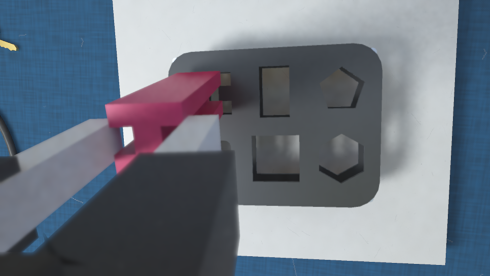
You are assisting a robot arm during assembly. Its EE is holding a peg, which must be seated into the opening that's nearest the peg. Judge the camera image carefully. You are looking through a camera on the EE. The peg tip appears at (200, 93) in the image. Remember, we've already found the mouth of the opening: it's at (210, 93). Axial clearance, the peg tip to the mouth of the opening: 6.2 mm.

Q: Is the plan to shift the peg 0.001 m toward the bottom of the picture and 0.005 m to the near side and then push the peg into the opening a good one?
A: Not yet. Swing the peg's back end 9° toward the top of the picture and 5° to the far side, pivoting on its tip. Then make that move, and slide it straight in.
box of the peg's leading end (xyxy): [178, 71, 222, 114]
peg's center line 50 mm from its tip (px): (181, 110)
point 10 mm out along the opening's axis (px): (206, 94)
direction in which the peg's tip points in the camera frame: [0.07, -0.30, 0.95]
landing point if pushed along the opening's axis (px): (203, 93)
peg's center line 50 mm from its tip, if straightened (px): (171, 94)
